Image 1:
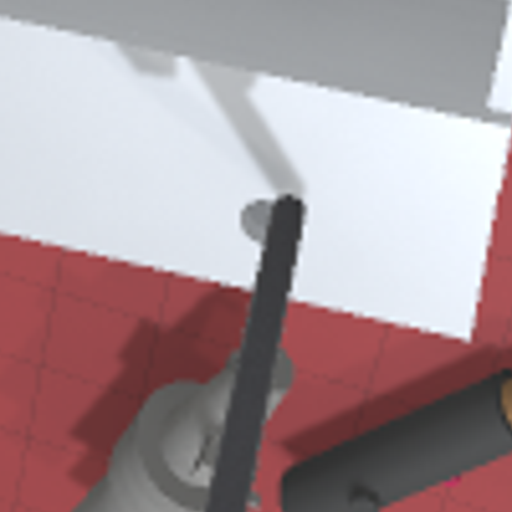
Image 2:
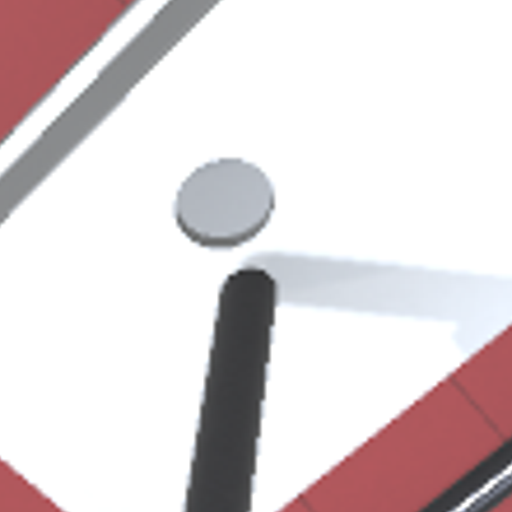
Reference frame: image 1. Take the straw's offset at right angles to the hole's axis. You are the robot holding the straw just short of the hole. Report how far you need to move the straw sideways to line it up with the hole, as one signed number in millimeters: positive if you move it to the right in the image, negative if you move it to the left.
-1.9 mm
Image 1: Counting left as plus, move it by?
1.9 mm
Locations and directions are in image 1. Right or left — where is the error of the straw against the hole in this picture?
Right
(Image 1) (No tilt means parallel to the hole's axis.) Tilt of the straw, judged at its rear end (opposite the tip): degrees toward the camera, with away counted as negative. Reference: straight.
3°
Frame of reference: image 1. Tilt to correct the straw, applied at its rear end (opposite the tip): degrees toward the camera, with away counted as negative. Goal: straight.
-3°
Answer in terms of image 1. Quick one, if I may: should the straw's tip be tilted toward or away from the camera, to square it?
Toward
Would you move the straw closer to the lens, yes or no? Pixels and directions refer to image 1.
No
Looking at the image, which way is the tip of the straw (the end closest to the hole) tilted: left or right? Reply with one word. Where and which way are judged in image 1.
left
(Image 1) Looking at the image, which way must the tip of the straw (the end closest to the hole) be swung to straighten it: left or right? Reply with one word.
right
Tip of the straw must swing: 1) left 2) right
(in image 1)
2
